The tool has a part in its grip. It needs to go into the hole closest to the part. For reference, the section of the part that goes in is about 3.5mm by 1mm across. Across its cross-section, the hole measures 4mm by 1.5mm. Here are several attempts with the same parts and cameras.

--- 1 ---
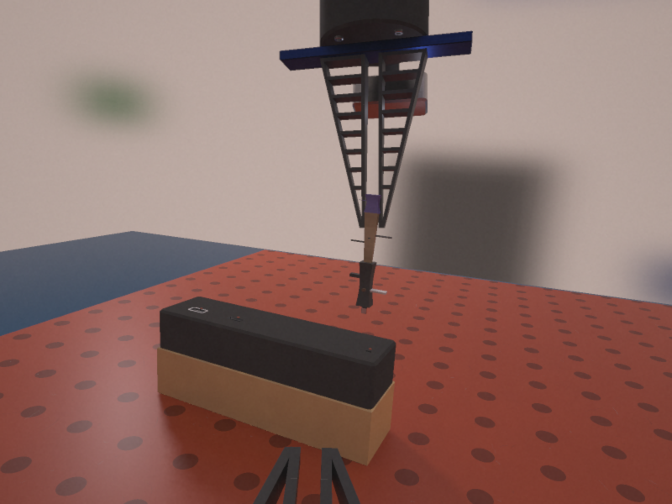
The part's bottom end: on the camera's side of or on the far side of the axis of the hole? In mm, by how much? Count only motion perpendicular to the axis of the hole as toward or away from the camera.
Camera's side, 3.9 mm
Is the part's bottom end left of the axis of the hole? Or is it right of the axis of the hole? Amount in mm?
Left, 4.8 mm
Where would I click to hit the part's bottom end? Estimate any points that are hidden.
(363, 313)
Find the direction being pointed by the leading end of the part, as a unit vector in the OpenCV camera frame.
[-0.07, 0.98, 0.19]
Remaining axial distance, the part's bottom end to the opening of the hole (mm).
26.4 mm

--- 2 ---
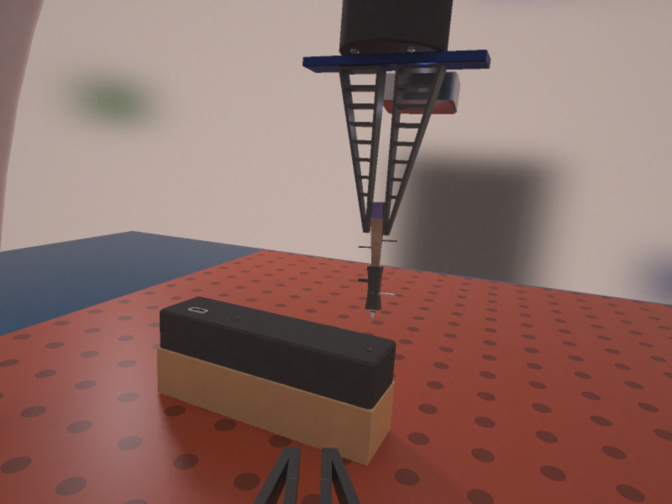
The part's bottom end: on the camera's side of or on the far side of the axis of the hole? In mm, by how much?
Far side, 3.7 mm
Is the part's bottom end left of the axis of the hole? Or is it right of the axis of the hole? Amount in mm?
Right, 1.1 mm
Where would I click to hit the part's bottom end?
(372, 317)
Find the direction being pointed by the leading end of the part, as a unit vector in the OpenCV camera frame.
[-0.05, 1.00, 0.01]
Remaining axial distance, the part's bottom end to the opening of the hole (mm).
21.6 mm

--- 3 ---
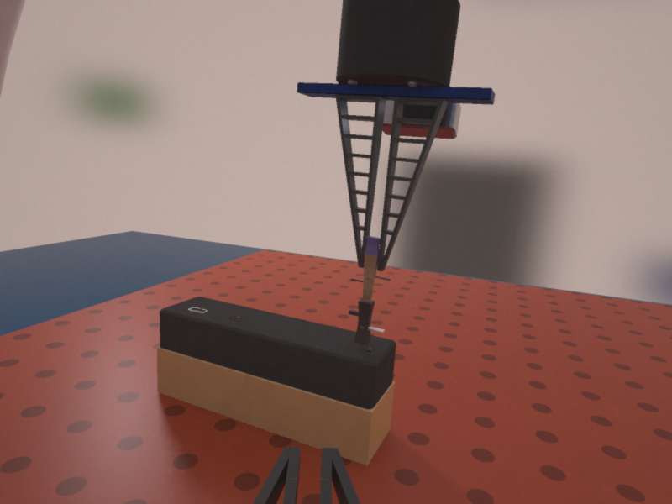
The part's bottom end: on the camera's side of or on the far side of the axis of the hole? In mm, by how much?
Far side, 1.0 mm
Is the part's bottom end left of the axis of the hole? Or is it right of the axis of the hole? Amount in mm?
Left, 4.6 mm
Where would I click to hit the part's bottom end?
(361, 349)
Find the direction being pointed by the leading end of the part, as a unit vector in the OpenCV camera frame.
[-0.09, 0.97, 0.21]
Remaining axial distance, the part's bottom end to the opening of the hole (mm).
0.2 mm

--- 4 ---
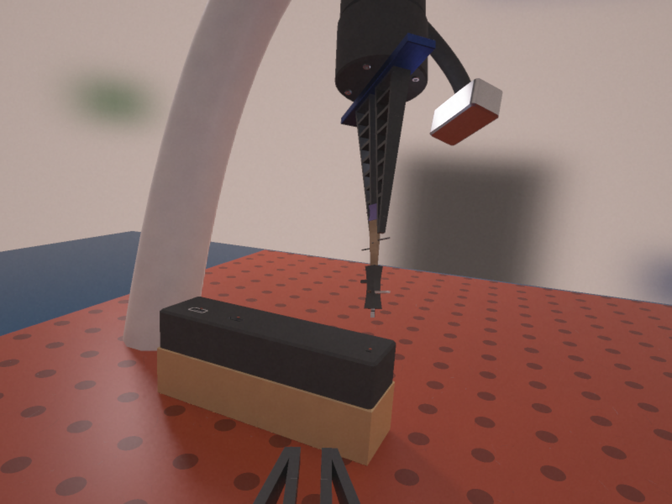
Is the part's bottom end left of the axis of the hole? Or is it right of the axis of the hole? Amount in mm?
Right, 1.0 mm
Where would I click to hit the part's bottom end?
(372, 317)
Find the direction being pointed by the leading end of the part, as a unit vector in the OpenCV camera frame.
[-0.04, 0.98, -0.18]
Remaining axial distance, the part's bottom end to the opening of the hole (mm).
23.0 mm

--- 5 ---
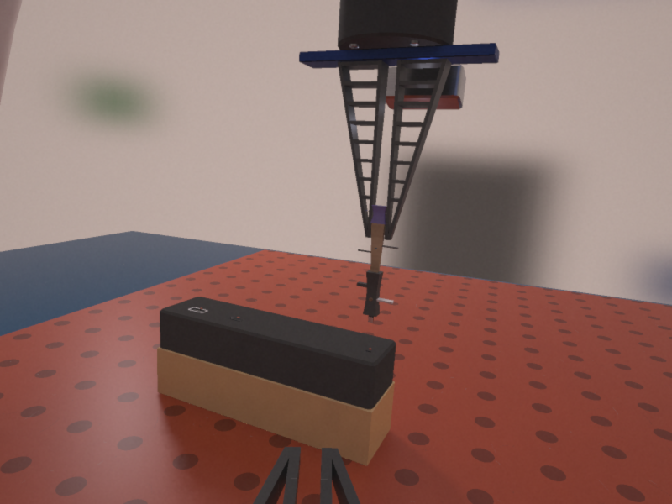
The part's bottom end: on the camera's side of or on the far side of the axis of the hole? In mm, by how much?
0.0 mm
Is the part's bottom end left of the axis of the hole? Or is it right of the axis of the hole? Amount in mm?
0.0 mm
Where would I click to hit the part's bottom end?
(370, 322)
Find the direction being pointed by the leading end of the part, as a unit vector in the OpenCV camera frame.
[-0.06, 0.98, 0.19]
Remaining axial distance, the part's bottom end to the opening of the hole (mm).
19.8 mm

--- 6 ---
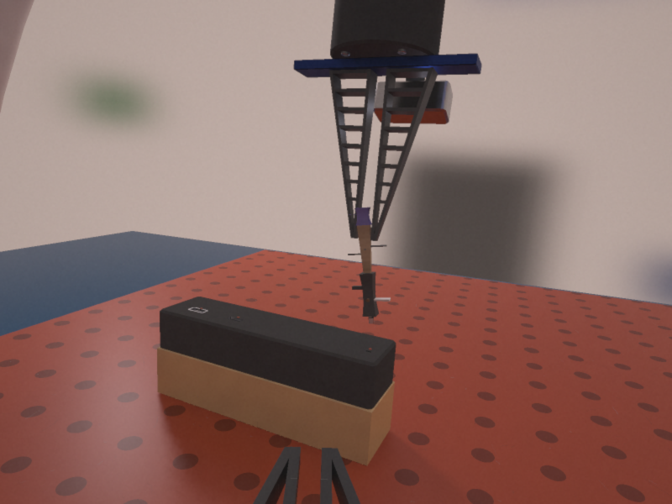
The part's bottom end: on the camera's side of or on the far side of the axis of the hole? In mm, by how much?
Far side, 1.9 mm
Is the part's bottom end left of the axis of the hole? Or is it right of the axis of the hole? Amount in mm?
Right, 0.6 mm
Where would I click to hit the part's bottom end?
(371, 323)
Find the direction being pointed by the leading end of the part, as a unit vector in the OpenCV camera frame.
[0.08, 0.99, 0.13]
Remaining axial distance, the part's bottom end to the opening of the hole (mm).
18.2 mm

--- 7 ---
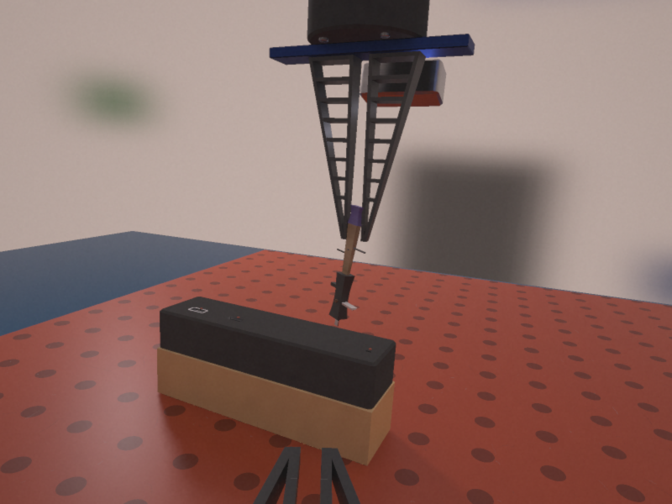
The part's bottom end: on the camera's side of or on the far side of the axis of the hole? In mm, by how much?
Camera's side, 11.3 mm
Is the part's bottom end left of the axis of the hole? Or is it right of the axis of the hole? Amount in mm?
Left, 21.2 mm
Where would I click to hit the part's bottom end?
(336, 325)
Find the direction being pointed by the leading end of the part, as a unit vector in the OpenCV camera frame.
[-0.17, 0.96, 0.20]
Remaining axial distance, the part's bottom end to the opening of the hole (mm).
20.0 mm

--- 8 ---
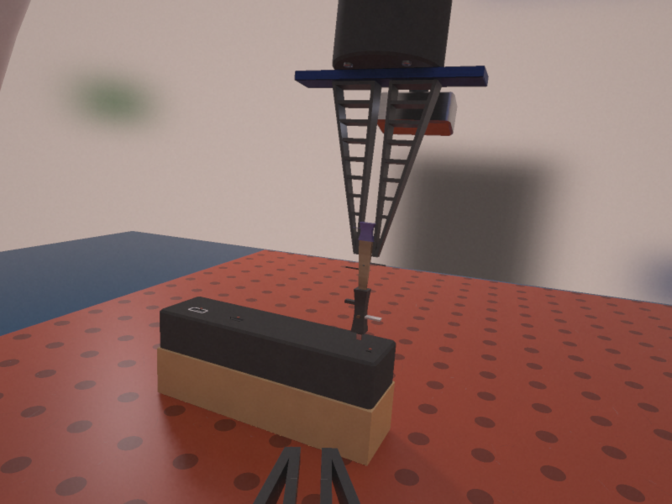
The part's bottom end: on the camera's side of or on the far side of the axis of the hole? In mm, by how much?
Camera's side, 5.2 mm
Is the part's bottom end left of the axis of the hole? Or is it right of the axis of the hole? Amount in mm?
Left, 6.7 mm
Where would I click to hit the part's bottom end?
(358, 339)
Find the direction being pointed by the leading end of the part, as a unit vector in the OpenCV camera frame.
[-0.06, 0.98, 0.19]
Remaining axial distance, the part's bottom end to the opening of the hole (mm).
9.5 mm
